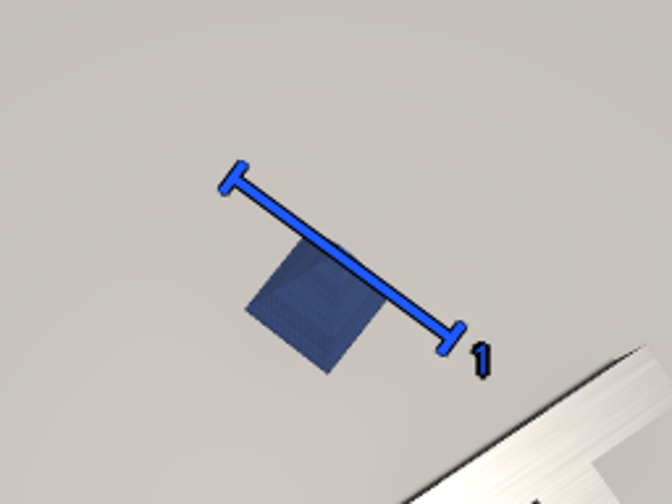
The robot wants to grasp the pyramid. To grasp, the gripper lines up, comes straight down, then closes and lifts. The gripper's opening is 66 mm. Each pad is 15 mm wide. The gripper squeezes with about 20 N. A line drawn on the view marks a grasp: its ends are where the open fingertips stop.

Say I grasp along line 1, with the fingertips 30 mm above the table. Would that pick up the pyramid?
Yes
